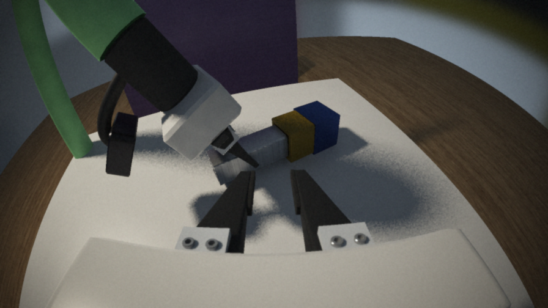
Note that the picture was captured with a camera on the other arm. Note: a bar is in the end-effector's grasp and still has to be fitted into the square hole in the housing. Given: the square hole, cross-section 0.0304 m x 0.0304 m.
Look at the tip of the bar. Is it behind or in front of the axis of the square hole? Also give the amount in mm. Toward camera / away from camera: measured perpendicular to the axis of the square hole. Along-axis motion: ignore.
Hard to tell from this view: probably between 10.0 mm in front and 4.0 mm behind. A closer look or another angle would help.

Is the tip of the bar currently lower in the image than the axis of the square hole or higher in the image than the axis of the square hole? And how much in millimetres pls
0.2 mm higher

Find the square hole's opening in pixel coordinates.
(281, 140)

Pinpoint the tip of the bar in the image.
(281, 140)

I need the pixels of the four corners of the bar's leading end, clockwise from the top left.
(273, 124), (287, 136), (288, 156), (275, 143)

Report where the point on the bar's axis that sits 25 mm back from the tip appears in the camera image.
(262, 148)

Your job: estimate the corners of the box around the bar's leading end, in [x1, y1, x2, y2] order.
[273, 124, 288, 156]

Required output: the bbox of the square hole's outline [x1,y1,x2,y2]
[274, 123, 288, 157]

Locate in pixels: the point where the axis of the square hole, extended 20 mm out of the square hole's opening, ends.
(266, 146)

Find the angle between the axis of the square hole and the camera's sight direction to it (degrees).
68

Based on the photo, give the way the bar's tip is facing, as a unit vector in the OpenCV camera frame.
[0.87, -0.37, 0.33]

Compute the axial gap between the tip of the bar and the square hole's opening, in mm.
0.5

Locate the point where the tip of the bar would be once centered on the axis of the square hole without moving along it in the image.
(281, 140)

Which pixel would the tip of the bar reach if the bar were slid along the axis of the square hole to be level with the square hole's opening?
(281, 140)
